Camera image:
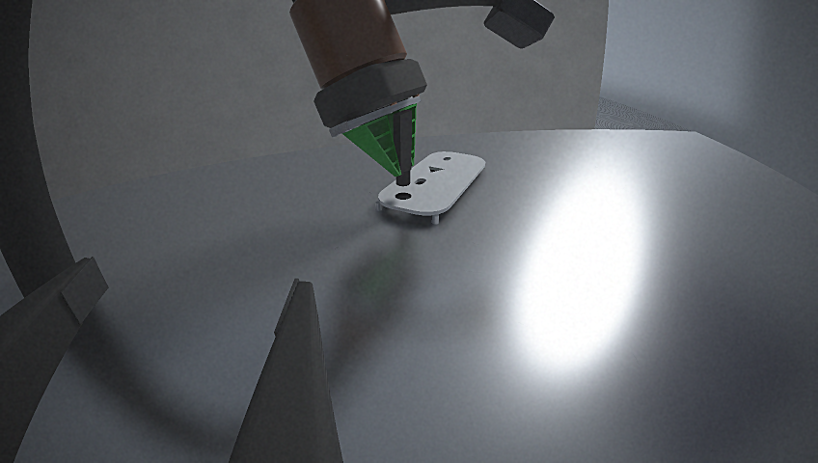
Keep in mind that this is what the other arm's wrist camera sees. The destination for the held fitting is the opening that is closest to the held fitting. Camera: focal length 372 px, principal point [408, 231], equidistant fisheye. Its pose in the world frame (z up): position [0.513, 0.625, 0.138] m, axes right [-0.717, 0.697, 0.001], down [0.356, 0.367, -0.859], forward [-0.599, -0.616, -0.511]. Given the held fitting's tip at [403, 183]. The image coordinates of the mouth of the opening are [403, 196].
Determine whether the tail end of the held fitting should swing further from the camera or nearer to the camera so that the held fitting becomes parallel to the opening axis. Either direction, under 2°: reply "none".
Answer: none

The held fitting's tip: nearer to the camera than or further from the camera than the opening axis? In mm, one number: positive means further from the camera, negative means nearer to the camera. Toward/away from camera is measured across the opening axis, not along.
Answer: 0.0

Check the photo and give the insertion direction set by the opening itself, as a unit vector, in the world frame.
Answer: [0.00, 0.00, -1.00]

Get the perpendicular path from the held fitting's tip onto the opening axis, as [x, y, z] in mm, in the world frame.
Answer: [0.0, 0.0, 0.0]

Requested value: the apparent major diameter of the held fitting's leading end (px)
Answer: 14 px

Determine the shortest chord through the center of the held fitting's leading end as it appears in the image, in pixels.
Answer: 5 px

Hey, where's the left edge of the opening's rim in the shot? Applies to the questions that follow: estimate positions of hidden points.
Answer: [395, 196]

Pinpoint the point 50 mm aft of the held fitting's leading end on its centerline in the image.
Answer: [402, 118]

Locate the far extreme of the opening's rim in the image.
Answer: [403, 192]

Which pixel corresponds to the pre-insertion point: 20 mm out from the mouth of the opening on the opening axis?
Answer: [403, 171]

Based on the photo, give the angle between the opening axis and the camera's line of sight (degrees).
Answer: 65°

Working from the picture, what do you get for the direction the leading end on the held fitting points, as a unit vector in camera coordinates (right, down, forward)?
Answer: [0.00, 0.86, 0.51]

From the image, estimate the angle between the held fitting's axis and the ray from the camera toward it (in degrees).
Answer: 67°

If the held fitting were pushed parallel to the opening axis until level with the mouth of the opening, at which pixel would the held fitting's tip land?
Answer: [403, 196]
